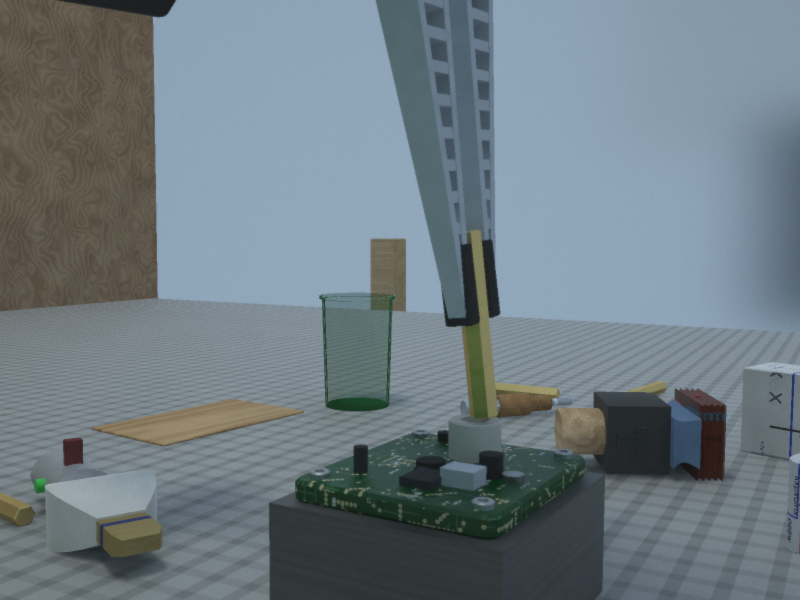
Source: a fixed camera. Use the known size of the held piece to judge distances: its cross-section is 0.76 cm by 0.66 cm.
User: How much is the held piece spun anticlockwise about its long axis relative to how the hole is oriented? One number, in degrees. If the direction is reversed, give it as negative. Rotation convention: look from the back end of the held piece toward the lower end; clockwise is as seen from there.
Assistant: -17
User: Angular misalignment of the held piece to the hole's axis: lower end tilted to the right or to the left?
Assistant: Right
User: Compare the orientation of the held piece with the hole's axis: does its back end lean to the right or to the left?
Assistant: Left
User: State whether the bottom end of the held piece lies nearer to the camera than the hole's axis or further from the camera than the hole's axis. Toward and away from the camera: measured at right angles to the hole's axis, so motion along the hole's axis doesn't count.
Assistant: Nearer
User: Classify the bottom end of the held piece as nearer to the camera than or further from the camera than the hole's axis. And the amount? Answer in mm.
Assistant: 4 mm nearer
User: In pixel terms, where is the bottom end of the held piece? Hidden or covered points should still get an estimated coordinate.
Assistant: [484, 417]
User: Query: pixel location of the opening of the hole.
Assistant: [475, 419]
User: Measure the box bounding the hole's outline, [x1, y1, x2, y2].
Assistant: [460, 416, 490, 422]
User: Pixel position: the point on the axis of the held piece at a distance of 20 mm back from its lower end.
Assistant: [477, 343]
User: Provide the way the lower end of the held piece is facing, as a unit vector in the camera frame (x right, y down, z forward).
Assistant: [0.10, 0.99, 0.07]
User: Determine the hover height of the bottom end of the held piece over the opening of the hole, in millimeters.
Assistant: 2
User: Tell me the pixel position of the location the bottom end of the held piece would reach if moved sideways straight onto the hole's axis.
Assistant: [475, 413]
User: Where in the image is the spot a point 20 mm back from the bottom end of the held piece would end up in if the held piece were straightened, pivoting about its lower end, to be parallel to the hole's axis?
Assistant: [485, 342]
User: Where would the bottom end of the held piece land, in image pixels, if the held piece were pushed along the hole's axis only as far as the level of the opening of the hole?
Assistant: [484, 422]
